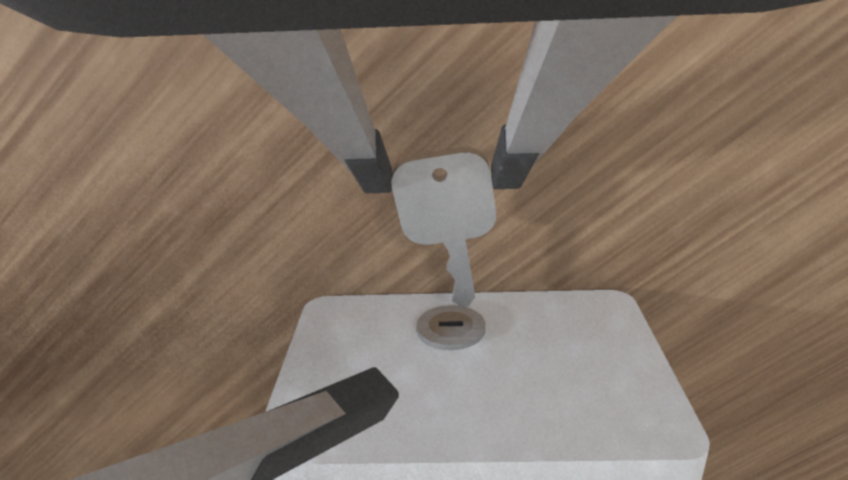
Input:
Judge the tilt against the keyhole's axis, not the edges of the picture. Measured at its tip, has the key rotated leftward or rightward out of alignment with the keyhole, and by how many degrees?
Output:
Rightward, 8°

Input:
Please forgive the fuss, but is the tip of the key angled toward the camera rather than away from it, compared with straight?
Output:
No

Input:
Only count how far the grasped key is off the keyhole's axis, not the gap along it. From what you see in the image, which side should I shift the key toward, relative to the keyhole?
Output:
The left

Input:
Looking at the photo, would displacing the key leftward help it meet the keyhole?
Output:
Yes

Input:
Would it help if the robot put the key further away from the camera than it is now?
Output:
No

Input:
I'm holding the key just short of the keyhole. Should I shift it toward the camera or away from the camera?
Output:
I should shift it toward the camera.

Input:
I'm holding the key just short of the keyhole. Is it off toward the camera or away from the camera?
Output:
It's off away from the camera.
